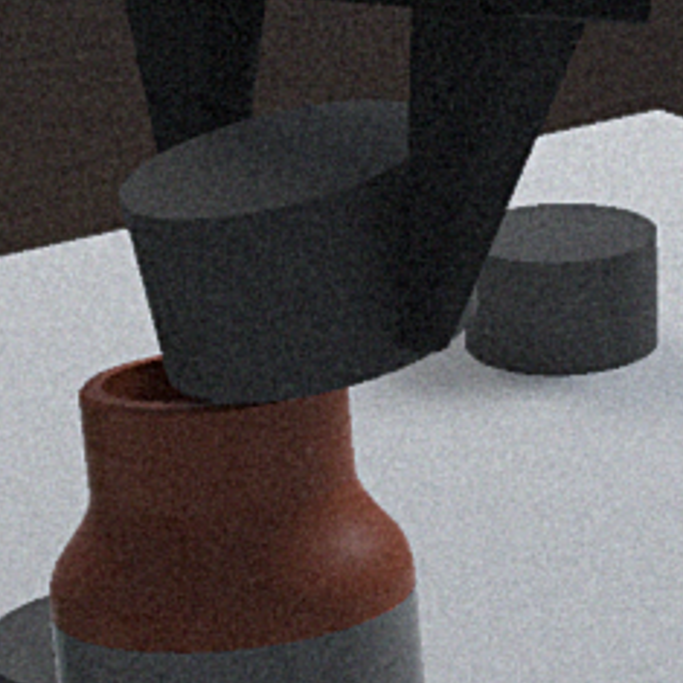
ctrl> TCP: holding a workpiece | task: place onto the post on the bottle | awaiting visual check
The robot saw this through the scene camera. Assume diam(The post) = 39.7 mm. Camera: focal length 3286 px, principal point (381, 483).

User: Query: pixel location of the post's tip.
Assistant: (211, 375)

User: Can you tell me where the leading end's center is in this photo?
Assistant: (322, 337)

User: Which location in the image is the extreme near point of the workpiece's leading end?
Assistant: (333, 392)

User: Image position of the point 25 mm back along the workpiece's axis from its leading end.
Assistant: (282, 174)

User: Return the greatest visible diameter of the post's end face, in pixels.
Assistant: 258 px

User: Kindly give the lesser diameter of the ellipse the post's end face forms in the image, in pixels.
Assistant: 58 px

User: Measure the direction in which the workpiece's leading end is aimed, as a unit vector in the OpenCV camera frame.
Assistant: [0.22, 0.90, 0.38]

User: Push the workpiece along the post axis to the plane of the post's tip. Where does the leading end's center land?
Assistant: (326, 381)

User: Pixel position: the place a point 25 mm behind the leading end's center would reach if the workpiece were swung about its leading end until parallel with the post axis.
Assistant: (306, 165)

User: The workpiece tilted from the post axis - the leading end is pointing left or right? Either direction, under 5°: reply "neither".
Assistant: right

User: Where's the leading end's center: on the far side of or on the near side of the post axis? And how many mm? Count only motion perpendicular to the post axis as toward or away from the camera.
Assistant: near side, 10.5 mm

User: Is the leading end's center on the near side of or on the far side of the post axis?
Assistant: near side

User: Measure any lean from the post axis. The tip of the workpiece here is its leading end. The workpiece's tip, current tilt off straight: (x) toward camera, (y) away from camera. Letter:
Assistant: y

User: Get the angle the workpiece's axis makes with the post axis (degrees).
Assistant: 11°

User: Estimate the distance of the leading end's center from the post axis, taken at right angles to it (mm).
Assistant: 19.5 mm
